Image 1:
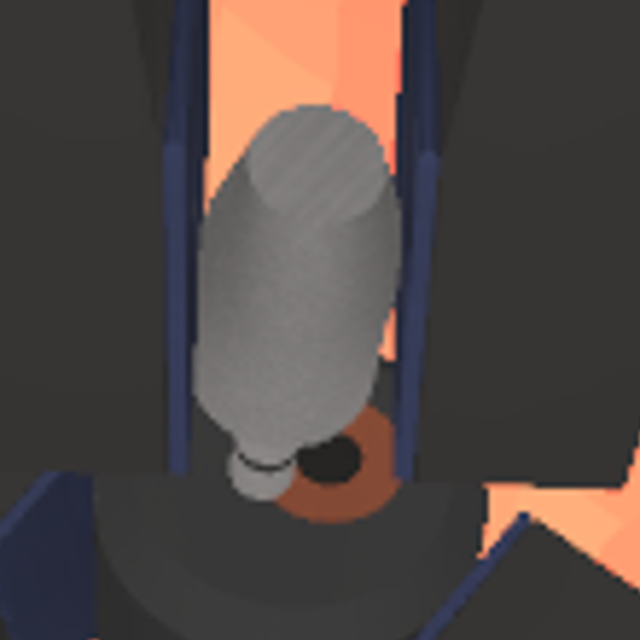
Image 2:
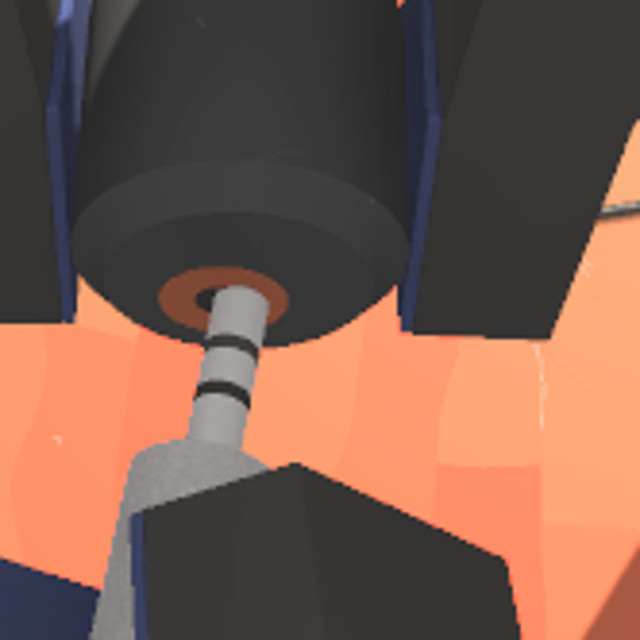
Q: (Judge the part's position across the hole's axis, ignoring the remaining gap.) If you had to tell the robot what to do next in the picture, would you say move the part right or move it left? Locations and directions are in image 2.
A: I'd say move it left.
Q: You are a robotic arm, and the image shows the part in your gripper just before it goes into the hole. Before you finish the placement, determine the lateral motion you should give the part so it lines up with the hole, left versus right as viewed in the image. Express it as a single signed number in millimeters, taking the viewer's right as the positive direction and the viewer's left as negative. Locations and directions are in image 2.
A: -1.3 mm
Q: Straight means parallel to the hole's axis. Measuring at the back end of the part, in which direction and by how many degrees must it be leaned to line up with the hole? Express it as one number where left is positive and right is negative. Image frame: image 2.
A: -8°
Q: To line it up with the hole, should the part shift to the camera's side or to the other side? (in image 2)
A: the other side
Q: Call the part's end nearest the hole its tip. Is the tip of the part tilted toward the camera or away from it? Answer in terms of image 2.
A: away
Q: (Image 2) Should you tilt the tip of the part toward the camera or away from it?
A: toward
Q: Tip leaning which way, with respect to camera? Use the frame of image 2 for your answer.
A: Away from the camera.
